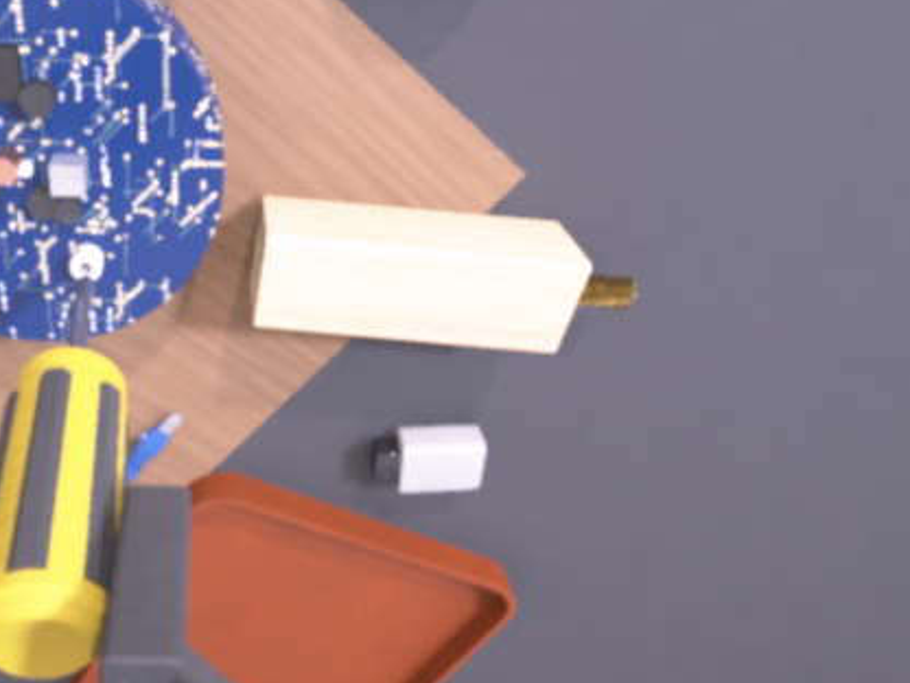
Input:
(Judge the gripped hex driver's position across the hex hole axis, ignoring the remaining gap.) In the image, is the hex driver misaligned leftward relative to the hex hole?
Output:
No

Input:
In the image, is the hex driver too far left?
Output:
No

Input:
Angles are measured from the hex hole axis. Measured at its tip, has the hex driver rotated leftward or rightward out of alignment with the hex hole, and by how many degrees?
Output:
Leftward, 4°

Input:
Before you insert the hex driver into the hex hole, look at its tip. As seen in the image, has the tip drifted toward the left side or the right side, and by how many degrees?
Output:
The left side, 4 degrees

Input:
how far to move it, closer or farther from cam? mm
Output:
farther, 2.4 mm
